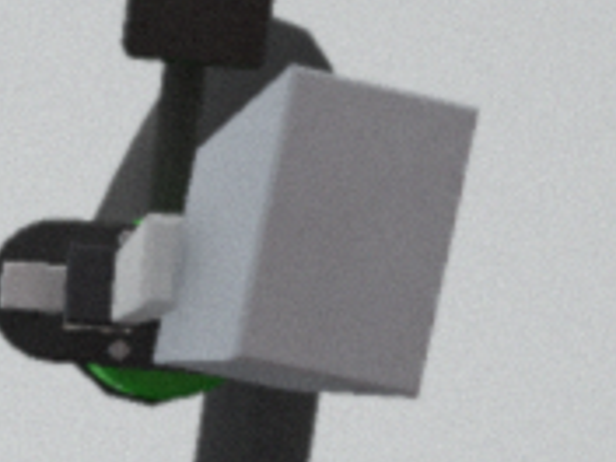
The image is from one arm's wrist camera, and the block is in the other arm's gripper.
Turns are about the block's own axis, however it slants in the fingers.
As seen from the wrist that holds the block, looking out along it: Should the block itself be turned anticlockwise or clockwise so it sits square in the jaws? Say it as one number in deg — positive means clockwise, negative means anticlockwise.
7
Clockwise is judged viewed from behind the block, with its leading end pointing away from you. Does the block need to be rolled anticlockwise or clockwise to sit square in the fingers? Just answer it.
clockwise
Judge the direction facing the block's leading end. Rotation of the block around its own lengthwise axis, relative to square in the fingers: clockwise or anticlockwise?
clockwise
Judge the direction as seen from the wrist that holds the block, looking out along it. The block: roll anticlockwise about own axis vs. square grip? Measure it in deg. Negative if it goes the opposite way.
7
